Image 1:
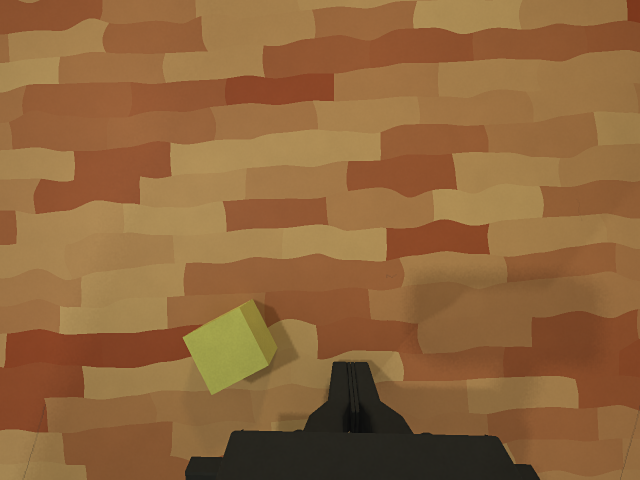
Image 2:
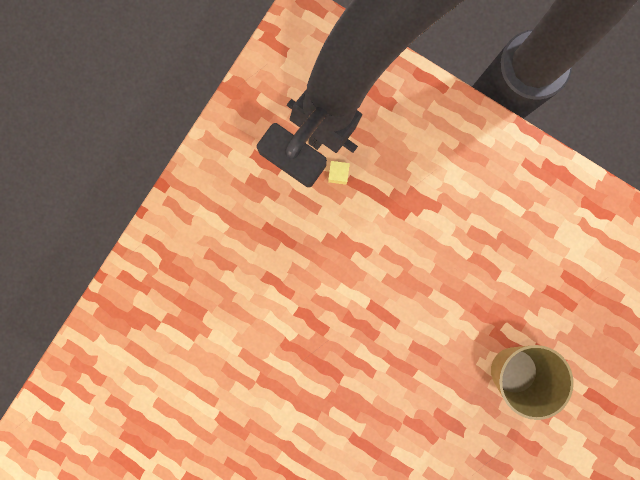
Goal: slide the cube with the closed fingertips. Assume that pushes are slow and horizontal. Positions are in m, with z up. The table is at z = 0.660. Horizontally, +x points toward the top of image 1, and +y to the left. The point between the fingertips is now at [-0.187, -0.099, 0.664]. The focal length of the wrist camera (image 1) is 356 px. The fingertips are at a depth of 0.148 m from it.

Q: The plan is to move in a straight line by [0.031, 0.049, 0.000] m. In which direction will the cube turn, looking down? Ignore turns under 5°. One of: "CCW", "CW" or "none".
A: CCW

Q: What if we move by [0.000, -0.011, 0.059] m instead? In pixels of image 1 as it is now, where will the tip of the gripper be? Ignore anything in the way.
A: [407, 460]
